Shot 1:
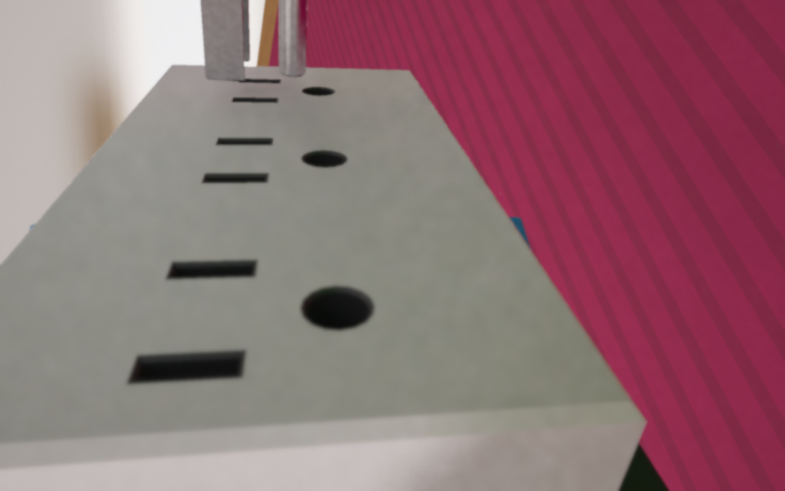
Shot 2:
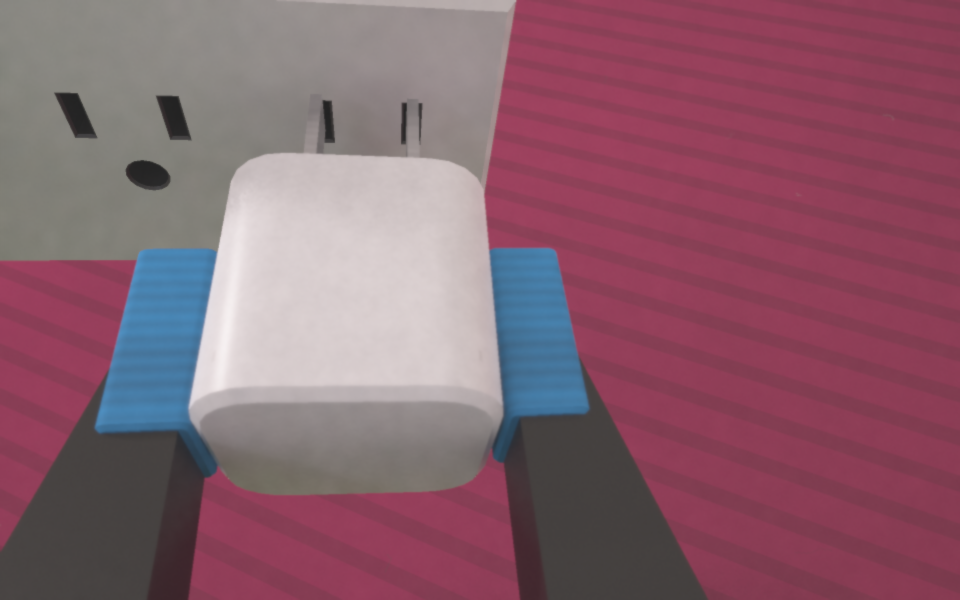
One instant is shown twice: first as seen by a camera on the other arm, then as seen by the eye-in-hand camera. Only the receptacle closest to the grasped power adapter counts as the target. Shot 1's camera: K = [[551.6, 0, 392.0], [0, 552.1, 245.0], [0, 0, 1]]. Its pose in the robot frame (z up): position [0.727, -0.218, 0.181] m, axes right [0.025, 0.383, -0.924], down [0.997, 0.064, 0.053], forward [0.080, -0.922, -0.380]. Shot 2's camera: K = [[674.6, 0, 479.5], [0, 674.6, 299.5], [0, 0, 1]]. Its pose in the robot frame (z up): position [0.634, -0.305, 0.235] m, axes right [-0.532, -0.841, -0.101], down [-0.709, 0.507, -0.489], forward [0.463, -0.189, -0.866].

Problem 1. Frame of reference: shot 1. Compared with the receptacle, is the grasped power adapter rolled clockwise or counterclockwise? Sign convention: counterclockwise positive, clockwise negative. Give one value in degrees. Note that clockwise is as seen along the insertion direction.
0
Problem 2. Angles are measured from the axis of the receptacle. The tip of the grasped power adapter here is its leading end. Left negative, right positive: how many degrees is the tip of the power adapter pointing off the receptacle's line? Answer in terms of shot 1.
-3°
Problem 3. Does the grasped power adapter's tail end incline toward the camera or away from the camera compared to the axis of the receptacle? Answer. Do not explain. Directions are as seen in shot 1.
toward
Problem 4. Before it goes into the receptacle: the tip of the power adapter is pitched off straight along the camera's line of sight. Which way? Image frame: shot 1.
Away from the lens
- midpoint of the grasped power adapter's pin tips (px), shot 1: (259, 71)
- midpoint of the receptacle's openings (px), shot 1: (286, 90)
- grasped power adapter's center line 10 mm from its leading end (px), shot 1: (257, 12)
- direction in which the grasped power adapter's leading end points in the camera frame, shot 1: [-0.11, 0.84, 0.53]
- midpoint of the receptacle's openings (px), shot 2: (368, 150)
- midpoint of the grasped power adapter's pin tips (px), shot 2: (366, 140)
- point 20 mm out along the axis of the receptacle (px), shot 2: (368, 251)
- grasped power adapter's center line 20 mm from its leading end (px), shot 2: (361, 252)
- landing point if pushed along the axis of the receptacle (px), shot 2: (366, 125)
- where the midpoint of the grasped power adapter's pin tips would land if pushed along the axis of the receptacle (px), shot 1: (260, 90)
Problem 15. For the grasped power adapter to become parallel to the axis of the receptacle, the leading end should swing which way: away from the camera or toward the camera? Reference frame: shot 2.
away
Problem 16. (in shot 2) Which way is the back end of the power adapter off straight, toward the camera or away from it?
Away from the camera, by 3°.
